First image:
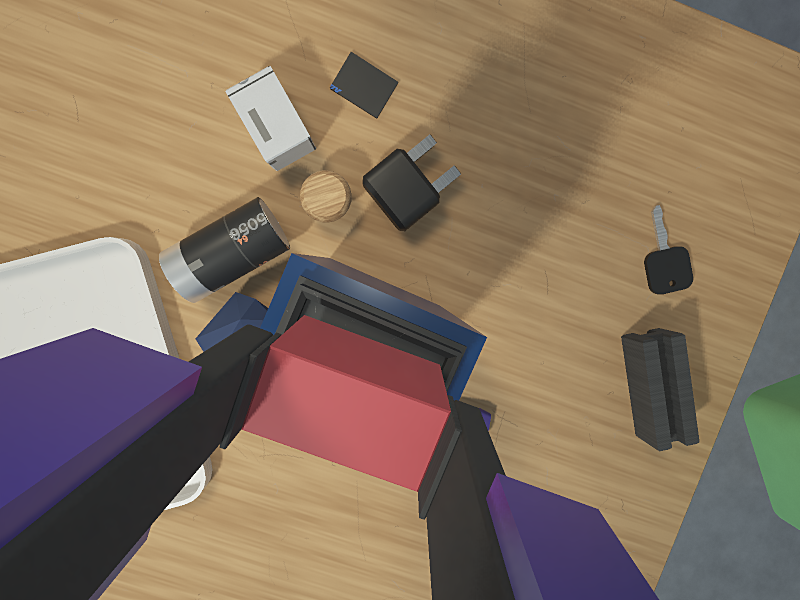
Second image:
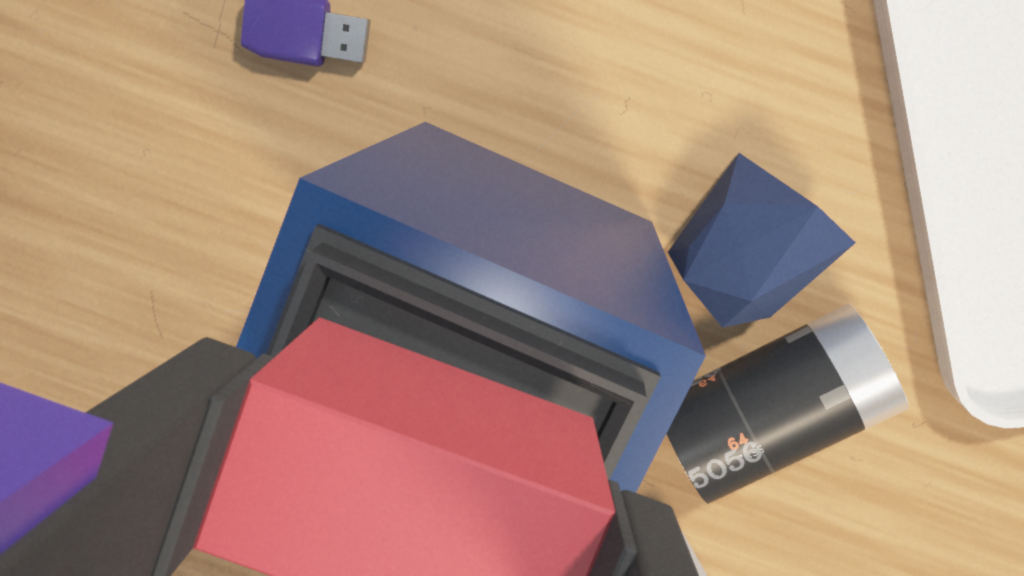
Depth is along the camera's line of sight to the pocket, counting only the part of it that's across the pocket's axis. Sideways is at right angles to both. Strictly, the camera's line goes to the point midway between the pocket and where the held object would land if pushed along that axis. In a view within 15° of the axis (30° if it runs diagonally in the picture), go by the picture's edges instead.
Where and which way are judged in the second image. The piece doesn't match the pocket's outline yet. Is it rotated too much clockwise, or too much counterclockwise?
It's rotated too much counterclockwise.

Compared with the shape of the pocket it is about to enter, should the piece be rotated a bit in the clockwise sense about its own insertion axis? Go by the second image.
Yes

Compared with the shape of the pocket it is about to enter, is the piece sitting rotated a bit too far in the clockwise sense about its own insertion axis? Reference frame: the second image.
No

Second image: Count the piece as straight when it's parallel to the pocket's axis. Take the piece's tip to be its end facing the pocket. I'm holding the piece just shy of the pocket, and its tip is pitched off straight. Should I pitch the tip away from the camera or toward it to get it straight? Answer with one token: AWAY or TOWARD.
TOWARD

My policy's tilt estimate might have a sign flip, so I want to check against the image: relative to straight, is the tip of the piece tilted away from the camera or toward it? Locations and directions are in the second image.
The tip is tilted away from the camera.

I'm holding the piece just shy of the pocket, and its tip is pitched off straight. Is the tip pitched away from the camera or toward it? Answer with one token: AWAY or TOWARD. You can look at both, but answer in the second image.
AWAY
